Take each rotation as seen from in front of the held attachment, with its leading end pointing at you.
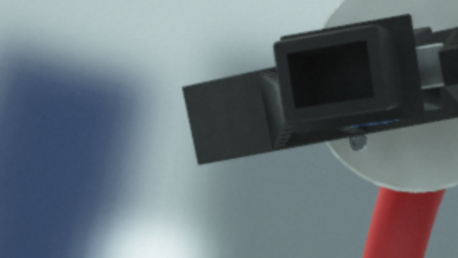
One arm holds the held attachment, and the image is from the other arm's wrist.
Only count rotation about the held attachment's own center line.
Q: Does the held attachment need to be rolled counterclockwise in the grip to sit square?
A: Yes
